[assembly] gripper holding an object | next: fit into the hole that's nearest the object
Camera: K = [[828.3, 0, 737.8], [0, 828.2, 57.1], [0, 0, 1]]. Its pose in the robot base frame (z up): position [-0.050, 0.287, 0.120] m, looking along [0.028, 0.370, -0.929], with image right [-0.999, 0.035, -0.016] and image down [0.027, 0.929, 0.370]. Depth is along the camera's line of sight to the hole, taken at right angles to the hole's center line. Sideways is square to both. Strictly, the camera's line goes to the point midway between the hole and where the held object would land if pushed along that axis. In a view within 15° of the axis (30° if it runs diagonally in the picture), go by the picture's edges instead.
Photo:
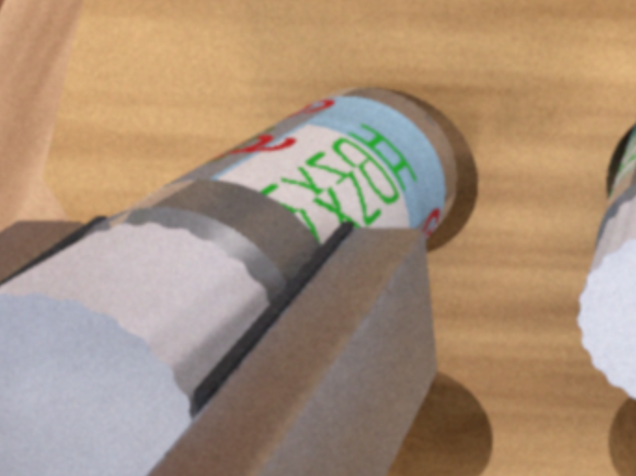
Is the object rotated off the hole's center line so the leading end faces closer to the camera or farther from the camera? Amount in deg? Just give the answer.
Closer, 0.8 degrees

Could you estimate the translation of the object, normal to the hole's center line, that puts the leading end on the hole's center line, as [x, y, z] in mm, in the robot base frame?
[1.2, 3.4, 0.3]

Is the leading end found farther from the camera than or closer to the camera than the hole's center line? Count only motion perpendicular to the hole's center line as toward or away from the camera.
Closer

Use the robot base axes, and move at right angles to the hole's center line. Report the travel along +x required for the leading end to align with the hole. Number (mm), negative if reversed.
1.2

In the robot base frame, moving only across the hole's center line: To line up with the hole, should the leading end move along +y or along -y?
+y

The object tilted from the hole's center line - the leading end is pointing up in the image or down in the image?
Down

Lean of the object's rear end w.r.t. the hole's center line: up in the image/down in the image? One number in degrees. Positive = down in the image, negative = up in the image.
-3.3

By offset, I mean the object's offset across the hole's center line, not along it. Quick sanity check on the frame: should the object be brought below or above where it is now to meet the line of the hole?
Below

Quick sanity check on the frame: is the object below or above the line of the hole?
Above

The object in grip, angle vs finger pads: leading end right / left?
Right

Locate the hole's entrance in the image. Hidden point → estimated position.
[385, 175]

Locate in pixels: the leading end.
[380, 163]

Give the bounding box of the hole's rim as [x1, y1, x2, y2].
[291, 87, 478, 257]

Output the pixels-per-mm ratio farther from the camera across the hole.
6.0

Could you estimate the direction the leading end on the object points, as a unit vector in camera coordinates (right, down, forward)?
[0.06, -0.26, 0.96]

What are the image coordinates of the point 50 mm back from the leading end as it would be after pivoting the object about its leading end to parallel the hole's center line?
[134, 401]

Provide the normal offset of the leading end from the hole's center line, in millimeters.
3.6 mm
